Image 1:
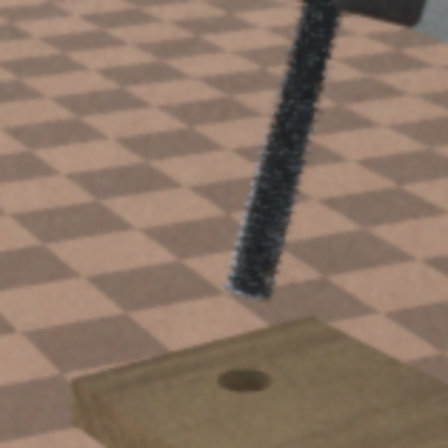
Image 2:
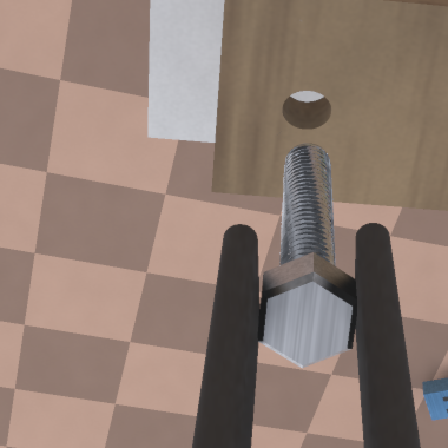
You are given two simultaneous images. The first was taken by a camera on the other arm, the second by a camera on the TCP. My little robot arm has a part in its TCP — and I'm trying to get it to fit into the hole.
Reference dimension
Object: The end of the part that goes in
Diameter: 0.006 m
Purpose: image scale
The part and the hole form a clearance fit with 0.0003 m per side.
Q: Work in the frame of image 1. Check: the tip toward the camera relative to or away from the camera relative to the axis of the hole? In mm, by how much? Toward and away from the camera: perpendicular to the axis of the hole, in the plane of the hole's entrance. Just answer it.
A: toward, 0.1 mm
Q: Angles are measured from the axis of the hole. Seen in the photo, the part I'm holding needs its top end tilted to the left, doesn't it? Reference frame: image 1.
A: Yes
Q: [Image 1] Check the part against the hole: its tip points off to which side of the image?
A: Left
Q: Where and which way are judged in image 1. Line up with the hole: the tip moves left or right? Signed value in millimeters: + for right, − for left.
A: -0.1
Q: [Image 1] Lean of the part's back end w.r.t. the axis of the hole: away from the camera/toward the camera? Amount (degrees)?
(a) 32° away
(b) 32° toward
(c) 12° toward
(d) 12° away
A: d
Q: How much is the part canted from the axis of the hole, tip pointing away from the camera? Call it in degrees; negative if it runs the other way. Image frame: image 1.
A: -12
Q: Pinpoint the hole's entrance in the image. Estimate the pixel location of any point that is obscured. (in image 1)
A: x=245, y=380
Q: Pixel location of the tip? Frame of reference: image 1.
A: x=247, y=294
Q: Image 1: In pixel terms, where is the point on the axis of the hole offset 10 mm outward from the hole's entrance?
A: x=246, y=300
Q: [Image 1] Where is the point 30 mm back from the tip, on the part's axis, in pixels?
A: x=316, y=30
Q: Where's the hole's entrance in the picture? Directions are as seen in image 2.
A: x=306, y=110
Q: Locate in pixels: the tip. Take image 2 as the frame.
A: x=307, y=163
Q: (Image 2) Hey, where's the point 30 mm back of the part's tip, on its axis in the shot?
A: x=307, y=277
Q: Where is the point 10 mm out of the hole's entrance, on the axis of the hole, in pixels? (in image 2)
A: x=306, y=159
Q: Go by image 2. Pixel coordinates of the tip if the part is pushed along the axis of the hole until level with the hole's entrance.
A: x=308, y=110
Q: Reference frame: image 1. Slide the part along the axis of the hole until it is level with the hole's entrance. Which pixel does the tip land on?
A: x=246, y=381
